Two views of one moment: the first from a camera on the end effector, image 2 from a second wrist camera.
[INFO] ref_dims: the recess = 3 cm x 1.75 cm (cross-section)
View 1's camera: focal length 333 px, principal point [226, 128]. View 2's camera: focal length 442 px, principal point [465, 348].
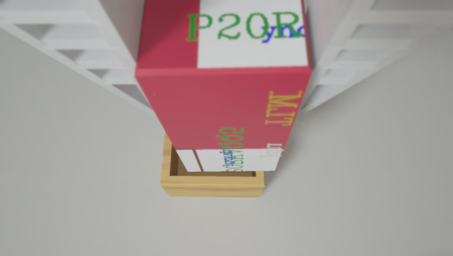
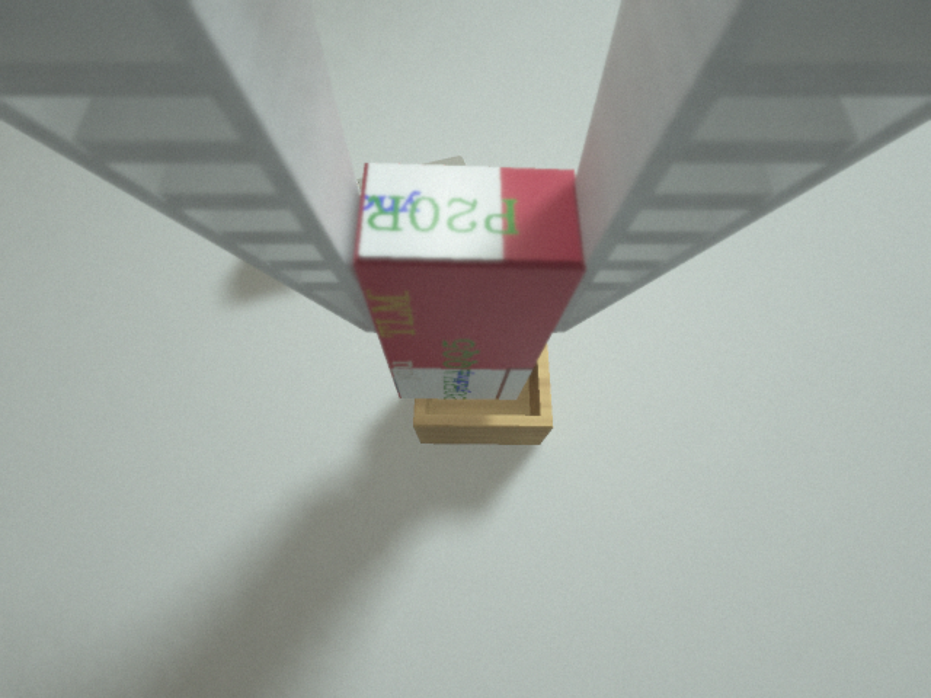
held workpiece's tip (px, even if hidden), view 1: [231, 148]
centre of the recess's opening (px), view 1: [213, 152]
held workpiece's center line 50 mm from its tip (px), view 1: [225, 64]
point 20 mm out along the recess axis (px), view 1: [210, 132]
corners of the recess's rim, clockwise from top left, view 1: [173, 128], [255, 129], [256, 176], [169, 175]
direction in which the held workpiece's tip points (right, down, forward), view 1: [0.04, 0.39, 0.92]
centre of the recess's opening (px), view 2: [482, 383]
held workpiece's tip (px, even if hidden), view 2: [458, 369]
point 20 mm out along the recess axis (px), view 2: [486, 354]
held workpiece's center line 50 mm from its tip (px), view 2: [467, 255]
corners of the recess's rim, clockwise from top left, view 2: [428, 352], [537, 353], [540, 415], [425, 414]
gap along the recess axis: 7.7 mm
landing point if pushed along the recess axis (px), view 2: [458, 379]
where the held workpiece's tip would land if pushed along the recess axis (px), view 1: [231, 155]

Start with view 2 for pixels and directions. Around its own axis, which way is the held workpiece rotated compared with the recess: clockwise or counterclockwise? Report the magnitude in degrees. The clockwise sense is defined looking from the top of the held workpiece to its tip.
counterclockwise, 1°

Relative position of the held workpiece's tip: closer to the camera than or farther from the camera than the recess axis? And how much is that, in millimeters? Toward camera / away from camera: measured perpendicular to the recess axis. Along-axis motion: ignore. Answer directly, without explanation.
farther, 0.9 mm

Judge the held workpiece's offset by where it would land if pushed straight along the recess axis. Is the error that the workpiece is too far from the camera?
Yes

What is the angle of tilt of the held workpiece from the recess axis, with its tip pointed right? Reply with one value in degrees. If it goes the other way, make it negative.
-2
